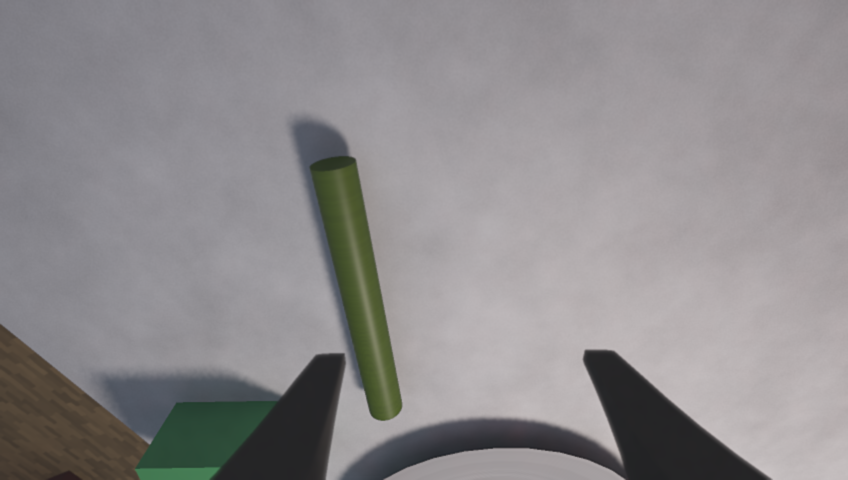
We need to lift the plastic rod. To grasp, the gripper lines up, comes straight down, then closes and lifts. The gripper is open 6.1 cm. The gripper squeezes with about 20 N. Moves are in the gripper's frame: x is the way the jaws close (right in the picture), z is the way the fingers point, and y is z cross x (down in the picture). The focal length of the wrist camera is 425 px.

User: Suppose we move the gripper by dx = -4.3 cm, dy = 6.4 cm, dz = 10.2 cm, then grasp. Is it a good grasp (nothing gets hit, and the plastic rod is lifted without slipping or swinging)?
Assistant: No

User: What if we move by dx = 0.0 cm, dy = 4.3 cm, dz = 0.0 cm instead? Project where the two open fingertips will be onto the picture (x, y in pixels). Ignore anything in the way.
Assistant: [359, 464] and [560, 461]

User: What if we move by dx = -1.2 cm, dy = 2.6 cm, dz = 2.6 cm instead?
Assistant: [328, 359] and [508, 357]

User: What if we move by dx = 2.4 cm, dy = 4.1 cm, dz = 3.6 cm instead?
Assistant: [435, 370] and [598, 368]

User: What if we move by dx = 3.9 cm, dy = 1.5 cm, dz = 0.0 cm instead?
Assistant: [494, 397] and [718, 394]

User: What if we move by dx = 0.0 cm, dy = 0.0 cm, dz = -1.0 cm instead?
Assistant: [338, 388] and [598, 385]

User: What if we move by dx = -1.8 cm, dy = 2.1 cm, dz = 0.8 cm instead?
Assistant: [296, 394] and [502, 391]

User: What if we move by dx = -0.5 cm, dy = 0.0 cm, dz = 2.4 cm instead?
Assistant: [342, 301] and [541, 299]

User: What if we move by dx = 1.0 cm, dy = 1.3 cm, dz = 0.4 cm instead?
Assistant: [388, 381] and [606, 378]
